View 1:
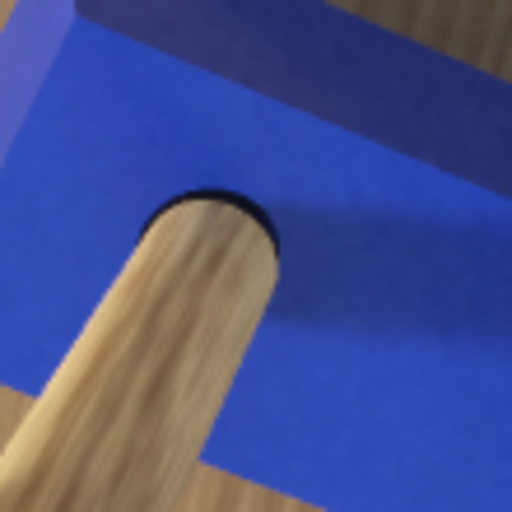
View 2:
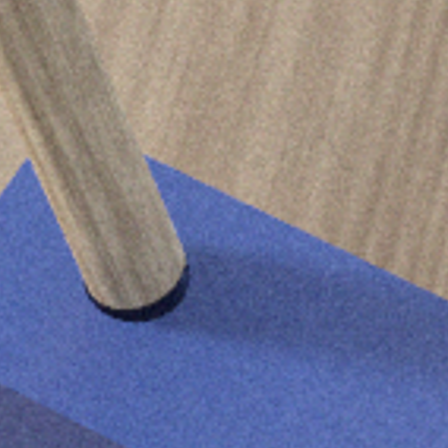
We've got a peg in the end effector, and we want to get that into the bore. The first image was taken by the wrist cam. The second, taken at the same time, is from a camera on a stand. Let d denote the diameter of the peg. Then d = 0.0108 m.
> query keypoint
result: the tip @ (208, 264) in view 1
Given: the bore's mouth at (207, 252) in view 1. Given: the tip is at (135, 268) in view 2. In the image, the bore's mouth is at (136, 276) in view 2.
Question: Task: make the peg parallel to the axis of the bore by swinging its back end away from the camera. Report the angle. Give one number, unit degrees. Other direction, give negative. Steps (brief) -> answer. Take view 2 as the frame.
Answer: Tip at (135, 268)
30 mm back along its center line: (53, 80)
If it were straight, that would be at (133, 104)
The difference has a component of 34.0 px farther from the camera
At about 8.2 px/mm, that's 34.0 / 8.2 = 4.1 mm
Its back end leans asin(4.1 / 30) = 8° that way, so its tip points closer to the camera
=> -8
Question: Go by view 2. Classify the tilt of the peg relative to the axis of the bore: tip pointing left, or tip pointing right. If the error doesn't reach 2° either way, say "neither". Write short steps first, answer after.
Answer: Tip at (135, 268)
30 mm back along its center line: (53, 80)
If it were straight, that would be at (133, 104)
The difference has a component of 80.6 px left
At about 10.04 px/mm, that's 80.6 / 10.04 = 8.0 mm
Its back end leans asin(8.0 / 30) = 15° that way, so its tip points right
=> right
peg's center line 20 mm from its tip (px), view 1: (151, 369)
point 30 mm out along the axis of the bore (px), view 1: (245, 470)
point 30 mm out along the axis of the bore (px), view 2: (134, 114)
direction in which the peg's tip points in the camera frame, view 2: [0.24, 0.72, 0.65]
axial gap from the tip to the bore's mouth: 1.8 mm
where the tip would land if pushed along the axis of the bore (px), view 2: (135, 277)
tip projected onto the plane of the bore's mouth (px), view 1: (206, 253)
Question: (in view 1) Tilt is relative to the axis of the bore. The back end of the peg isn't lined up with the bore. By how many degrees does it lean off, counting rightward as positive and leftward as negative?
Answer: -15°
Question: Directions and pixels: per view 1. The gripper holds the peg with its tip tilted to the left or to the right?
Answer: The tip is tilted to the right.
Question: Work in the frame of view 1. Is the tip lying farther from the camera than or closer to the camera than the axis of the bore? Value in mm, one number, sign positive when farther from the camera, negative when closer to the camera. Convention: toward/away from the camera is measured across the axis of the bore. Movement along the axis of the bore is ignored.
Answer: +0.1
